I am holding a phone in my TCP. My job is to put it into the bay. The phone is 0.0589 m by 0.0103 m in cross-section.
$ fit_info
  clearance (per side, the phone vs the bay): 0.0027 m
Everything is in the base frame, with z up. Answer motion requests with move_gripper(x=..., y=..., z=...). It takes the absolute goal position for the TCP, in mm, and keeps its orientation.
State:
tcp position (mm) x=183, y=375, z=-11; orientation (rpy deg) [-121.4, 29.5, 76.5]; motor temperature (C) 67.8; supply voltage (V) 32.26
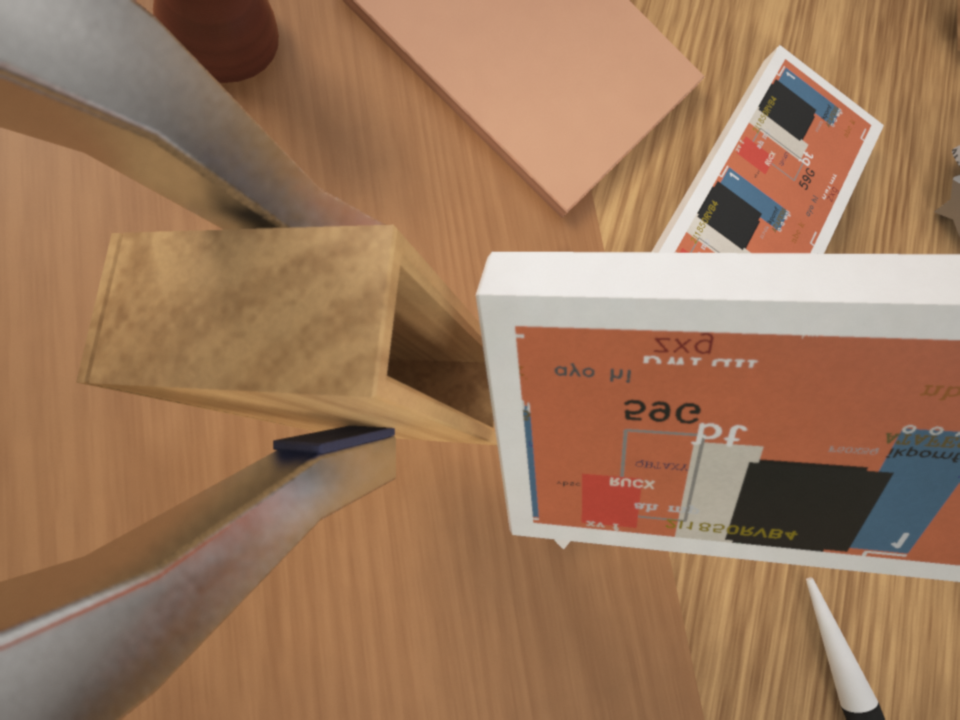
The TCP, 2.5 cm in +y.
move_gripper(x=183, y=400, z=-11)

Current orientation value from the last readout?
[-121.4, 29.5, 76.5]
